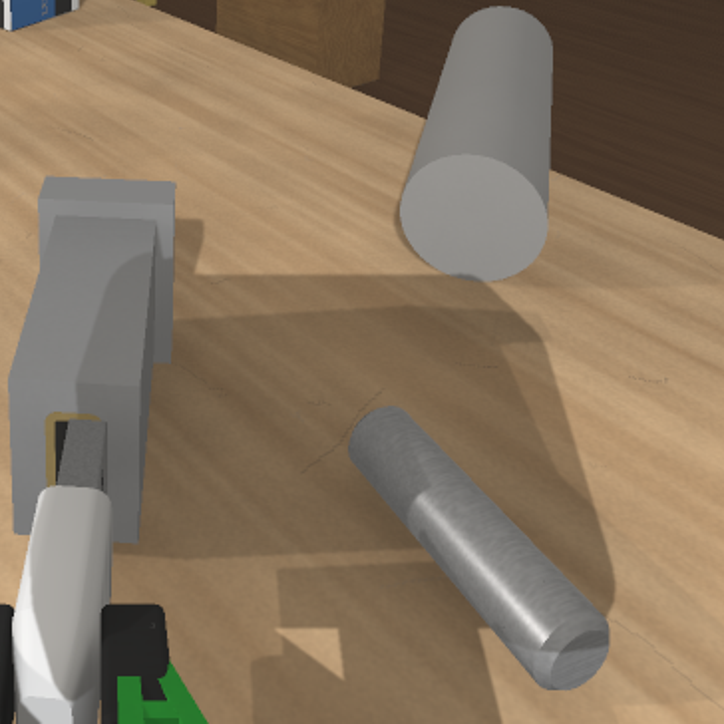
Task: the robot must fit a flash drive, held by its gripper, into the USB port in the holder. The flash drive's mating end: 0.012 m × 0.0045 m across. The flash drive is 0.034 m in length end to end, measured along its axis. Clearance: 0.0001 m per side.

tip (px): x=88, y=460
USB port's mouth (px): x=74, y=462
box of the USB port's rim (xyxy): [54, 419, 94, 504]
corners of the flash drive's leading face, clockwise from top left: x=68, y=417, x=107, y=419, x=107, y=503, x=70, y=500
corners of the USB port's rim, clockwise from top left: x=54, y=419, x=93, y=422, x=94, y=504, x=56, y=501
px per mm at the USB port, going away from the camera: 6.6
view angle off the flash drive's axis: 42 deg
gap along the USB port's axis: 3.2 mm
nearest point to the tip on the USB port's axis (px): x=71, y=482
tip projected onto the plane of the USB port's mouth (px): x=91, y=441

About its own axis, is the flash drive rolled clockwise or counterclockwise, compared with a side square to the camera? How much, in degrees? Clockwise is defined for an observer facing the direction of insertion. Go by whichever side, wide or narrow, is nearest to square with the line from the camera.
counterclockwise, 8 deg

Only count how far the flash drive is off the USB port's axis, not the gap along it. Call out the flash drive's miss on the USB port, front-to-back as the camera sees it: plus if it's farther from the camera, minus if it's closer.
-3.6 mm

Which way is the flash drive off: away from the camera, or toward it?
toward

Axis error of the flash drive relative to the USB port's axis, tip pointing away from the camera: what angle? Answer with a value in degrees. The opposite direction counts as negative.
0
